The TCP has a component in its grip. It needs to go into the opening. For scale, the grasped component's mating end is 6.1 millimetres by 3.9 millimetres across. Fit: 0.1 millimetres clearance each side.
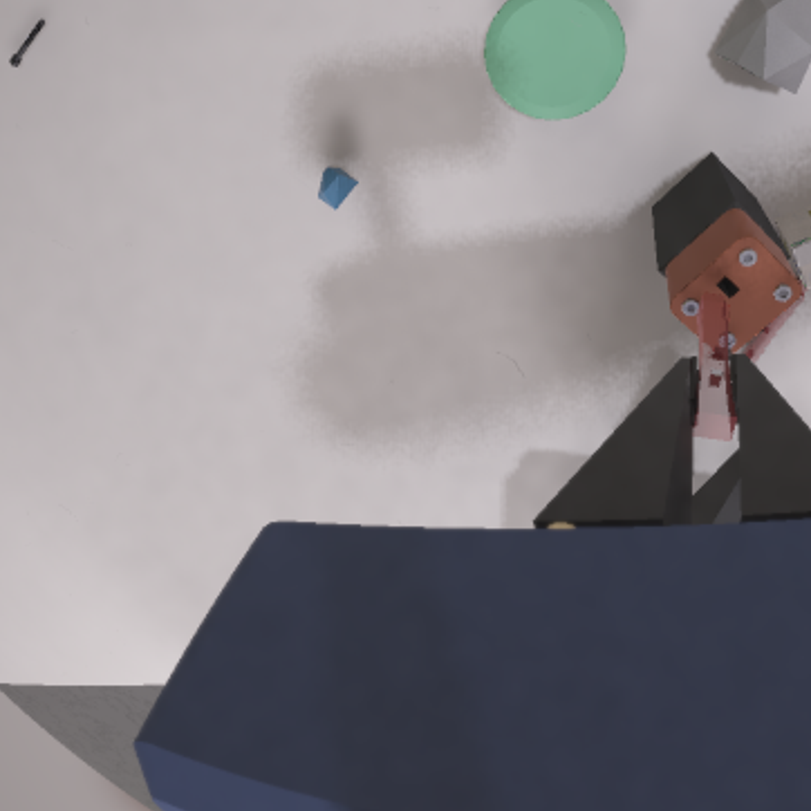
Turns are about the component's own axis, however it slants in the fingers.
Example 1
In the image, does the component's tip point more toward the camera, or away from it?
Away
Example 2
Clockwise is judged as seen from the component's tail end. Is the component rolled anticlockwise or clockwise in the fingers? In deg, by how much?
Clockwise, 14.4 degrees
